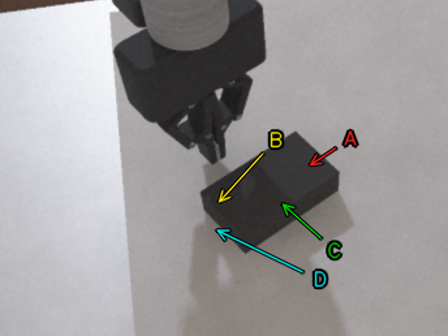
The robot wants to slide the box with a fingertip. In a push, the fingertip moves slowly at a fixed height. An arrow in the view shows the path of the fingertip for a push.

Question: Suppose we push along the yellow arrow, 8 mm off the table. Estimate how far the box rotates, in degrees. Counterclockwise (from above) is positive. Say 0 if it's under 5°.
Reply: 9
